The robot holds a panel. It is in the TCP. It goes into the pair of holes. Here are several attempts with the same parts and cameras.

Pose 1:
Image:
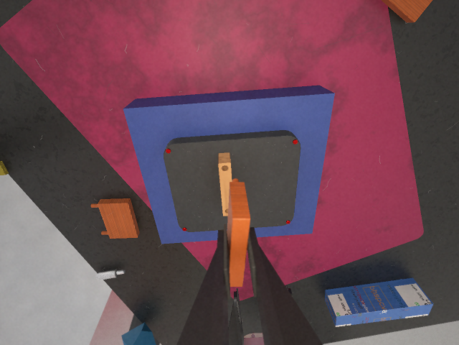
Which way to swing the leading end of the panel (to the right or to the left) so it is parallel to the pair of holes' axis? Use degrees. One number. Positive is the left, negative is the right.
0
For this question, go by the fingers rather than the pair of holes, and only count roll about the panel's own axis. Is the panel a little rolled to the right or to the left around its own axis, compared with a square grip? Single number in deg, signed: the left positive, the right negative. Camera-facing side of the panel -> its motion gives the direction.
-7
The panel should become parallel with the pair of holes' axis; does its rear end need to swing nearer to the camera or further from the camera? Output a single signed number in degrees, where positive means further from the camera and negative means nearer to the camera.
0
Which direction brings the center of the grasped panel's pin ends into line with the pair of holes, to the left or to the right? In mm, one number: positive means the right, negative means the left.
-4.6
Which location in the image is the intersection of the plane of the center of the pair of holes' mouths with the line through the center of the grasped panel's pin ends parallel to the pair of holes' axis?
[231, 185]
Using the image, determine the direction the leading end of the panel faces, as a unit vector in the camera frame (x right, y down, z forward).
[-0.03, -0.51, 0.86]

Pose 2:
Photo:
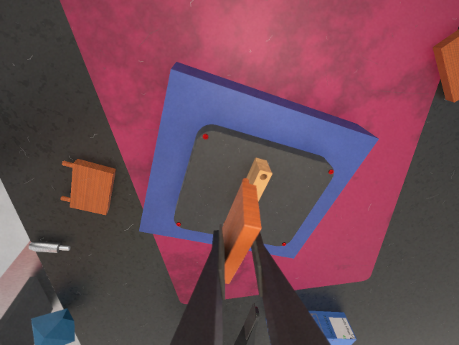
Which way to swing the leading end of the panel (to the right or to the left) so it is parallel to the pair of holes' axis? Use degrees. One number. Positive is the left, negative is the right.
6
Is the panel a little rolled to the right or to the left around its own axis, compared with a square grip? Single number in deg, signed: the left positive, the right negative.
-22
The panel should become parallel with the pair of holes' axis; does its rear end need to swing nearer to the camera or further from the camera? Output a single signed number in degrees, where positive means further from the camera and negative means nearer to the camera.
-3
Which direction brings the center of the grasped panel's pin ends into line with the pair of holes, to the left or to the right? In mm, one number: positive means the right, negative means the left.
12.5
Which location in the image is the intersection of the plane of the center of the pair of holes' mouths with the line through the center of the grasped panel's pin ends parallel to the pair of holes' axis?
[234, 196]
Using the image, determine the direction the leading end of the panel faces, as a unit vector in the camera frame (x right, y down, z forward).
[0.02, -0.60, 0.80]

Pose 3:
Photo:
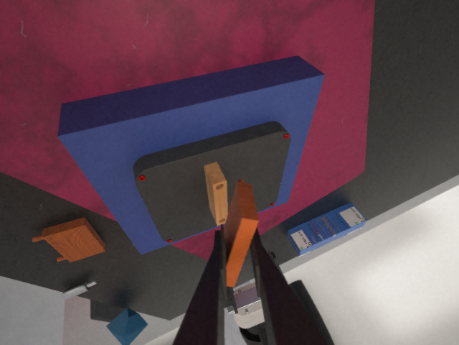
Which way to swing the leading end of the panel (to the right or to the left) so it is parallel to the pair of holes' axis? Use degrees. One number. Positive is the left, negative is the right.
14
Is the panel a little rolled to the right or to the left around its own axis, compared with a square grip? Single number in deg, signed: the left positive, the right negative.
-17
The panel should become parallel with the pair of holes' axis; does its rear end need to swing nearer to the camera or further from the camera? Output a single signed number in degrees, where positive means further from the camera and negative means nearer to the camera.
22
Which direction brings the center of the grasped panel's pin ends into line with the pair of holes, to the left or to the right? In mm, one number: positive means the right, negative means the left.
-7.5
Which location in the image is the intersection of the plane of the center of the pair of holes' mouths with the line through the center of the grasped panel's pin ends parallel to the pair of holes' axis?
[230, 200]
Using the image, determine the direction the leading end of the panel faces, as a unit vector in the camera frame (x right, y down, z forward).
[-0.03, -0.51, 0.86]

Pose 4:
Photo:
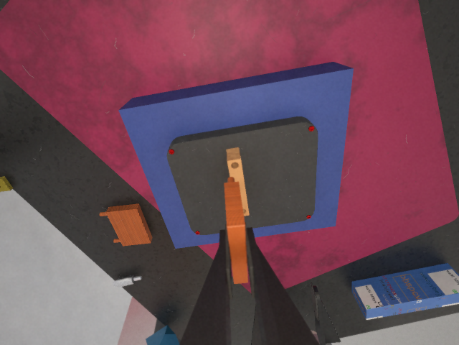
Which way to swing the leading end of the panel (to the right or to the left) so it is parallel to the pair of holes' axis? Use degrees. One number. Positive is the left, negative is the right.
0
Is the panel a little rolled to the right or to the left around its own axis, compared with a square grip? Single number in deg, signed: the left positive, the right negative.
0
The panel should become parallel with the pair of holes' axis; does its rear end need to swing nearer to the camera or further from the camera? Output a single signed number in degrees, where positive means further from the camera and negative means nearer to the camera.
-5
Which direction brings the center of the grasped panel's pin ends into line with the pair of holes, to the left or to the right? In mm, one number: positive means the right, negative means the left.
5.2
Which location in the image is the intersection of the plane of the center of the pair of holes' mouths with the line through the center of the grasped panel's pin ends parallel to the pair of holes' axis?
[232, 191]
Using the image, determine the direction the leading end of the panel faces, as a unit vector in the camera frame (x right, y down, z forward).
[-0.05, -0.61, 0.79]

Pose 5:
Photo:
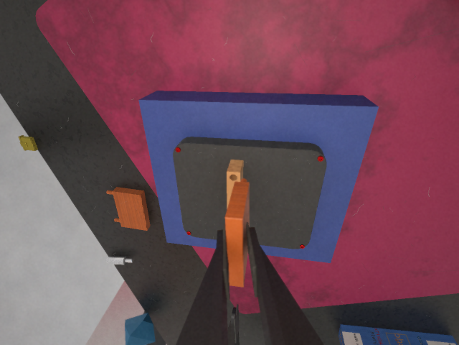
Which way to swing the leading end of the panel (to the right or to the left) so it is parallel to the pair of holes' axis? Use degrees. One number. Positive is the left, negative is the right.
0
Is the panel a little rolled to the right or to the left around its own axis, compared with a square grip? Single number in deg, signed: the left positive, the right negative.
-3
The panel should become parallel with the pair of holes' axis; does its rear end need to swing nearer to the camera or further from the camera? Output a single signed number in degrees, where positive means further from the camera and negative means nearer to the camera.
0
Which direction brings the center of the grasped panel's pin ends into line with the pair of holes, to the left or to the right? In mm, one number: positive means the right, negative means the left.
-8.2
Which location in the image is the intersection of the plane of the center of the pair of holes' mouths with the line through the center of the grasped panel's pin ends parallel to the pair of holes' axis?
[245, 201]
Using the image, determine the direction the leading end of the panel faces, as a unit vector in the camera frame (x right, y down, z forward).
[0.17, -0.51, 0.84]

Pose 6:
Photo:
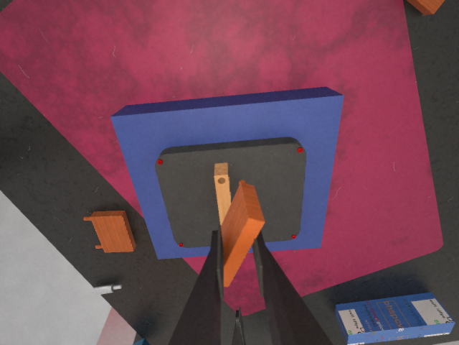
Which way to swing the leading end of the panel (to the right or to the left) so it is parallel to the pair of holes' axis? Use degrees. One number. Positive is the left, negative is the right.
-3
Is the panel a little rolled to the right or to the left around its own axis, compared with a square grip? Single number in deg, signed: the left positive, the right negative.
-25
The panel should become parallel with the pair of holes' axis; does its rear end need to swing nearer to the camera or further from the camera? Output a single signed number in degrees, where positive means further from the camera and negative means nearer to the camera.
0
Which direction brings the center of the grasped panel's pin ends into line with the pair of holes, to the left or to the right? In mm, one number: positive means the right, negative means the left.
-4.8
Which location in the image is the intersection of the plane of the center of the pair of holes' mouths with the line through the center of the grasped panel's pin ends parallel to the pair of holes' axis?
[230, 201]
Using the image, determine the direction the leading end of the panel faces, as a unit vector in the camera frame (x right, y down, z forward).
[-0.06, -0.51, 0.86]

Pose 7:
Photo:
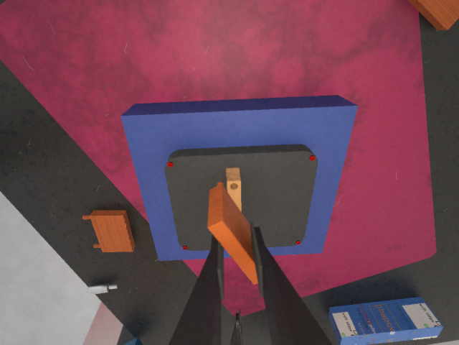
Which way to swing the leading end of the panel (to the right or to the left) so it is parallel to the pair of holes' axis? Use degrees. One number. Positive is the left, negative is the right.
0
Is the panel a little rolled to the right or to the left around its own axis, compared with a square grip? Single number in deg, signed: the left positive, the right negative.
24
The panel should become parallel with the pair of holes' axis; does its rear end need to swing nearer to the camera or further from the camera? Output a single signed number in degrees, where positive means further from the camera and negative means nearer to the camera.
0
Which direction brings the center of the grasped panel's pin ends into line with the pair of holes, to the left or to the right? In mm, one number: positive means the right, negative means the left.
-0.7
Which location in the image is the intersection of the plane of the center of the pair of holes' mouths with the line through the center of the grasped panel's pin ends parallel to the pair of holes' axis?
[234, 203]
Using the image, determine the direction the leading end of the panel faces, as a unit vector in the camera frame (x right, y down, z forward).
[-0.03, -0.51, 0.86]

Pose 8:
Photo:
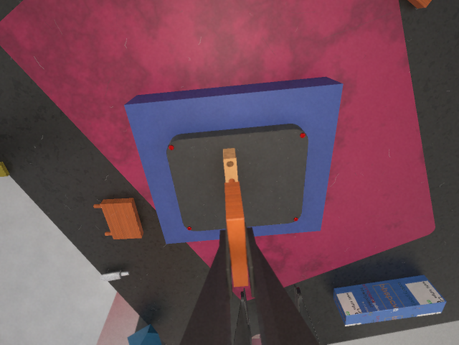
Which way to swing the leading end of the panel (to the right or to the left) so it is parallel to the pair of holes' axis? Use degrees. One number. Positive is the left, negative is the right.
0
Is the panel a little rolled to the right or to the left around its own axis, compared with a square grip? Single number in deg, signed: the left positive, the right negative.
0
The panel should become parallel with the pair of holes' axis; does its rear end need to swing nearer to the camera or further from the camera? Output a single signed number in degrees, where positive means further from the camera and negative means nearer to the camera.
0
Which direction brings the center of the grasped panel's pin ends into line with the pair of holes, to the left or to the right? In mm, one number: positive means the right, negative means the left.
0.0
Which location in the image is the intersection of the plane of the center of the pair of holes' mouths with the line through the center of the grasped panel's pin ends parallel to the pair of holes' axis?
[232, 188]
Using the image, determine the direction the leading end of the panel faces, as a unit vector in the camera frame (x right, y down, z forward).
[-0.03, -0.51, 0.86]
